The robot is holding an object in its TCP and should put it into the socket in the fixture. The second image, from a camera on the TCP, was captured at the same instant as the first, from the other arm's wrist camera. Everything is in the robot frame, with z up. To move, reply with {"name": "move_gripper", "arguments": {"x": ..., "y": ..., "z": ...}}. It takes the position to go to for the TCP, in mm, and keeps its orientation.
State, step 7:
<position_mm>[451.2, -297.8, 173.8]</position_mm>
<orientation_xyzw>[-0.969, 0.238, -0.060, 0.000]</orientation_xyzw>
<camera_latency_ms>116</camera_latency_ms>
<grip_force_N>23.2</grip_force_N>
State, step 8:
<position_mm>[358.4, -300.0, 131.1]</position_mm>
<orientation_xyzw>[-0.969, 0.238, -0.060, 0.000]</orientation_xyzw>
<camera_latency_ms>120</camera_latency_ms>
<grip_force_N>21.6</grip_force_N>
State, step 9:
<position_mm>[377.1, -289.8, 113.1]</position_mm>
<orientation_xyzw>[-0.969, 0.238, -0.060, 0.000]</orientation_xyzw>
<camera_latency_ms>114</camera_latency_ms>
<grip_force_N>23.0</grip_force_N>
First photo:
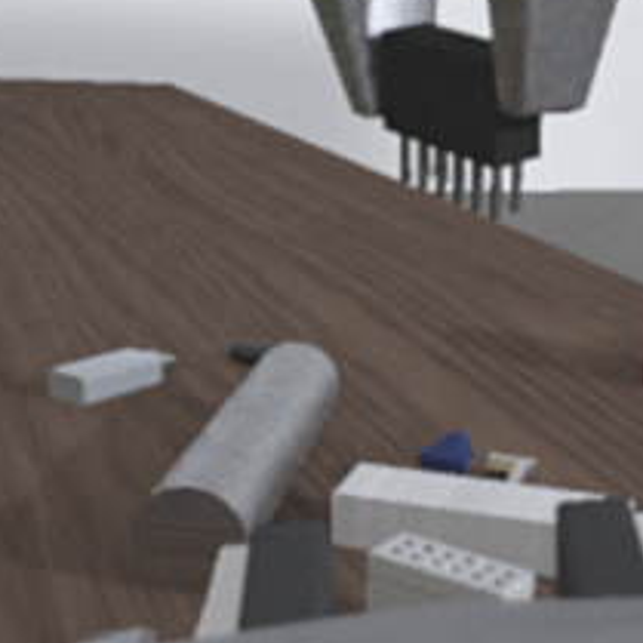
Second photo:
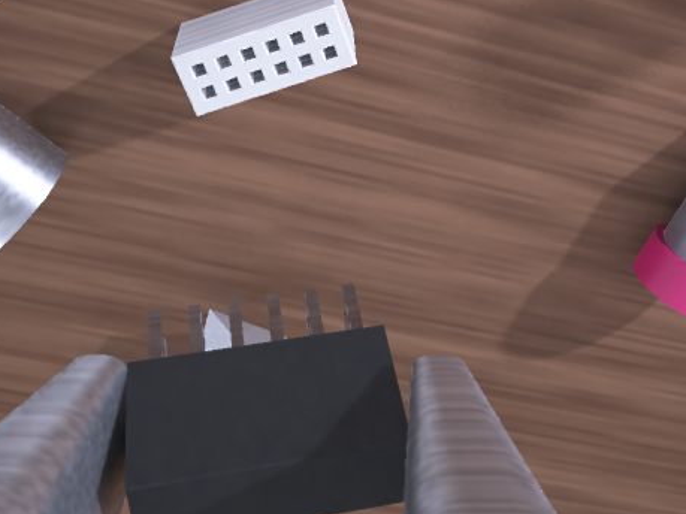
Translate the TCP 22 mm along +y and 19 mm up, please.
{"name": "move_gripper", "arguments": {"x": 377.1, "y": -267.8, "z": 132.1}}
